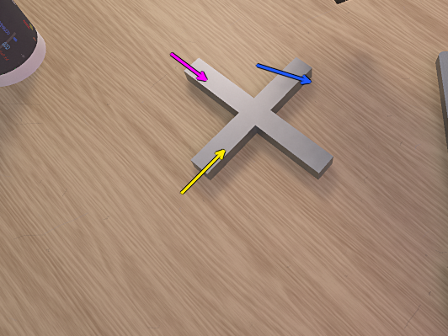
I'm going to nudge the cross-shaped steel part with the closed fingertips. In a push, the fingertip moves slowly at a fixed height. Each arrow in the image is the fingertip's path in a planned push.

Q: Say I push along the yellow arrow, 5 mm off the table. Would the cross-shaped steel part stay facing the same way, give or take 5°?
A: Yes
